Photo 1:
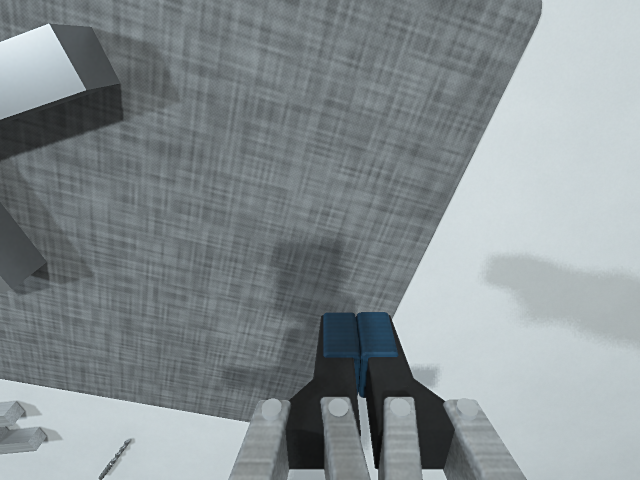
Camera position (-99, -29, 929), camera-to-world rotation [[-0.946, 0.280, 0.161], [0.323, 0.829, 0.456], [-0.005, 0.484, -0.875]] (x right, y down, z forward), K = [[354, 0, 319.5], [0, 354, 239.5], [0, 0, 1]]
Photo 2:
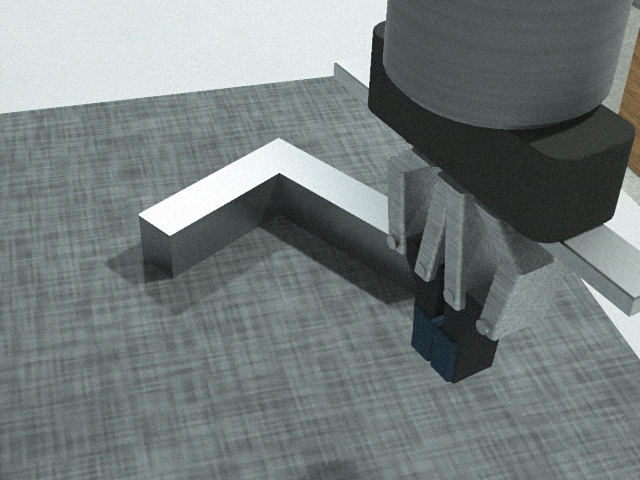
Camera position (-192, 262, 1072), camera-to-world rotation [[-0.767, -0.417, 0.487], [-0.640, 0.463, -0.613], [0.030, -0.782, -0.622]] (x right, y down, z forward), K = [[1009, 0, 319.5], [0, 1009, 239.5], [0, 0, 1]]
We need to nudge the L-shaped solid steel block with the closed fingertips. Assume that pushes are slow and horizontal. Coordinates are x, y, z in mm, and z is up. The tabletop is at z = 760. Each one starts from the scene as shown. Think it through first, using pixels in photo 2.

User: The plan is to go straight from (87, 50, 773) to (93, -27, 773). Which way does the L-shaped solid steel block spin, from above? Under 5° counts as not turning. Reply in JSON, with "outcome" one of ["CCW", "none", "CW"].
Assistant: Center of mass: (293, 213)
Path: (123, 283) to (233, 202)
Looking along the push, its line passes 29 mm left of the center of mass.
Pushing on the left turns it clockwise.
Answer: {"outcome": "CW"}

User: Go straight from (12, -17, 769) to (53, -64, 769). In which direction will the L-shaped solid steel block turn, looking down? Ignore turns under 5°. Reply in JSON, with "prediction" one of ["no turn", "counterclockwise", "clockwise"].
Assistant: Center of mass: (293, 213)
Path: (347, 290) to (343, 208)
Looking along the push, its line passes 25 mm right of the center of mass.
Pushing on the right turns it counterclockwise.
Answer: {"prediction": "counterclockwise"}

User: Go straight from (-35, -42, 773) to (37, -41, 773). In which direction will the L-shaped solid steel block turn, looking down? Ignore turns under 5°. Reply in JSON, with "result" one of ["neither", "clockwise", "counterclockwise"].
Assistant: Center of mass: (293, 213)
Path: (464, 301) to (337, 236)
The line of the push goes through the center of mass.
That leaves almost no lever to turn it.
Answer: {"result": "neither"}

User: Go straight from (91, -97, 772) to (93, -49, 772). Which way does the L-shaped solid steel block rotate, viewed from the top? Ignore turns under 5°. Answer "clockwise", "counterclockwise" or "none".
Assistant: Center of mass: (293, 213)
Path: (325, 148) to (262, 184)
Looking along the push, its line passes 29 mm right of the center of mass.
Pushing on the right turns it counterclockwise.
Answer: counterclockwise

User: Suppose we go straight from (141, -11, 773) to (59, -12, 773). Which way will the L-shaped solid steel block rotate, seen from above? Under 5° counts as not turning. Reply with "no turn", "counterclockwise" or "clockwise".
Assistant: Center of mass: (293, 213)
Path: (144, 178) to (264, 244)
Looking along the push, its line passes 28 mm right of the center of mass.
Pushing on the right turns it counterclockwise.
Answer: counterclockwise

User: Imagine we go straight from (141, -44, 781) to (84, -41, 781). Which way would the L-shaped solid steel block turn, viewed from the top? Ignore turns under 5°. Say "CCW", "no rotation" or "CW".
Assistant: Center of mass: (293, 213)
Path: (189, 140) to (265, 184)
The line of the push goes through the center of mass.
That leaves almost no lever to turn it.
Answer: no rotation
